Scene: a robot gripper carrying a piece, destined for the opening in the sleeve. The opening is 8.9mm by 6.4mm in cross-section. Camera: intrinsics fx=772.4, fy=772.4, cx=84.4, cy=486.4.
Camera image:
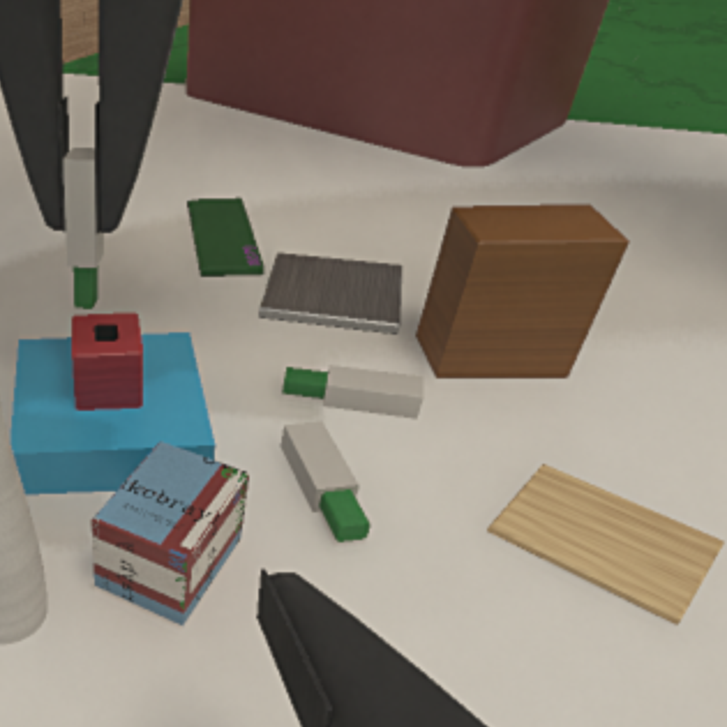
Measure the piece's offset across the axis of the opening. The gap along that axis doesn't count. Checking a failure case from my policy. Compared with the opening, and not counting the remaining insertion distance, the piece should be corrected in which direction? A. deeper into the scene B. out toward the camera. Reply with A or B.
B
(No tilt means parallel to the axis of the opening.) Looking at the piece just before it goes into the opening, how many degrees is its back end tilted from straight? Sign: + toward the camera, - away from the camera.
-4.6°
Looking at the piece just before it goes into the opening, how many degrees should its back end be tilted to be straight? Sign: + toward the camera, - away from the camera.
+4.6°
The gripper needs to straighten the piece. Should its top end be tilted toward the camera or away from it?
toward
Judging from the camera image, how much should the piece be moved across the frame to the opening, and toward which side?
5 mm toward the right
